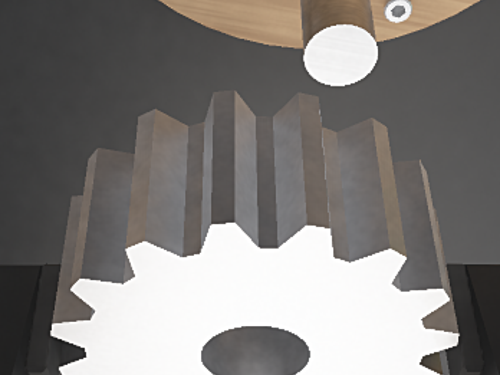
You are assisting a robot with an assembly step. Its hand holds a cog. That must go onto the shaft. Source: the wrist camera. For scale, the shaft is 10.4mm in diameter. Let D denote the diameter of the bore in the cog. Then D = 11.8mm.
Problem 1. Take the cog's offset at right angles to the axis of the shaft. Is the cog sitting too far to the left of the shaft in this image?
Yes
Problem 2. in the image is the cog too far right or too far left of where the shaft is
too far left
